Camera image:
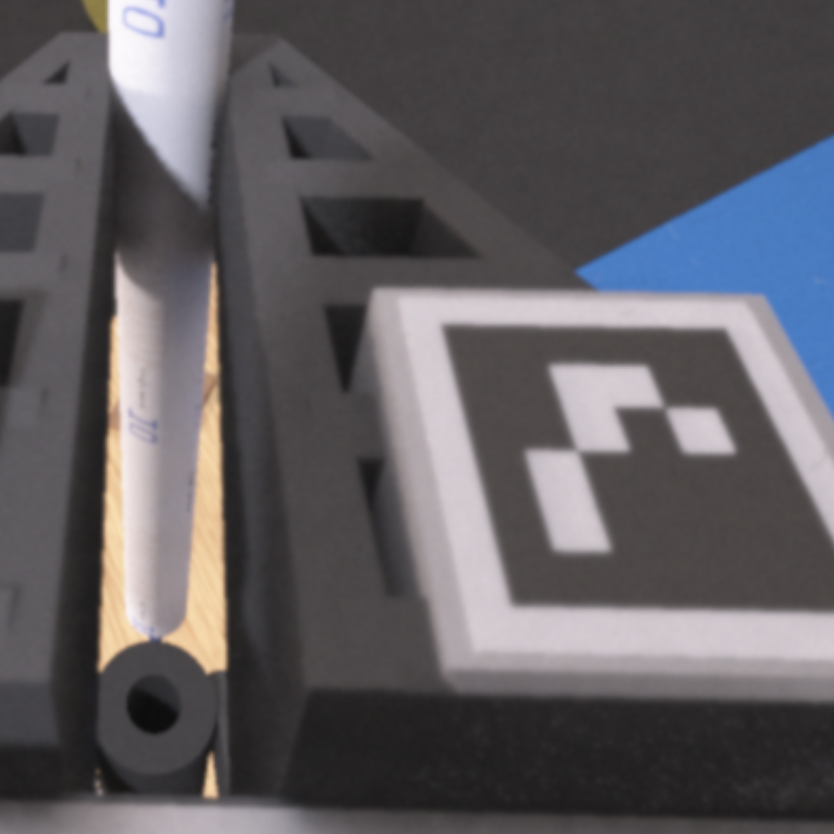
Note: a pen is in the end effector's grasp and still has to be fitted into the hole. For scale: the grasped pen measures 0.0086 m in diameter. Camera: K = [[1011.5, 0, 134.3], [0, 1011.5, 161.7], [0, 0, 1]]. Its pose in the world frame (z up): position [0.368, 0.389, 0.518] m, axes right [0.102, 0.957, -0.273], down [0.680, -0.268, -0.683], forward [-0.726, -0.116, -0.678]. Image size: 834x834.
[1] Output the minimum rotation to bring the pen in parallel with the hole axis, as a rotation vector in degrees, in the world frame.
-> [0, -1, 0]

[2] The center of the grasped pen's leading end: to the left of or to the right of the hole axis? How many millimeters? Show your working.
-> Leading end at (155, 641), hole at (154, 704)
Gap along the axis ≈ 23.1 mm
Pushed straight in, it lands at (154, 699)
Its miss has a component of 0.2 px right
Scale that way ≈ 6.13 px/mm
Offset = 0.2 / 6.13 = 0.0 mm
Final answer: 0.0 mm

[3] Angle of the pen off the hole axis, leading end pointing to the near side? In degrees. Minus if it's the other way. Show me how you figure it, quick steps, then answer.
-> If it were straight, the pen would be seen about 22° from end-on
It's seen about 21° from end-on
Its back end leans 22 - 21 = 1° to the near side, so its leading end points to the far side
Final answer: -1

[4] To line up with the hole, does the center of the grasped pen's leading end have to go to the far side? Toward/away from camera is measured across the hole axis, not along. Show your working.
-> Leading end at (155, 641), hole at (154, 704)
Gap along the axis ≈ 23.1 mm
Pushed straight in, it lands at (154, 699)
Its miss has a component of 4.8 px to the far side
Scale that way ≈ 6.57 px/mm
Offset = 4.8 / 6.57 = 0.7 mm
Final answer: no
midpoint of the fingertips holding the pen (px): (167, 113)
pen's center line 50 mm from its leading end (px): (159, 470)
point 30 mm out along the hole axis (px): (155, 627)
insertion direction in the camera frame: [0.00, 0.73, 0.68]
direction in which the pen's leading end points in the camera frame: [0.01, 0.72, 0.70]
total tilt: 1 degree
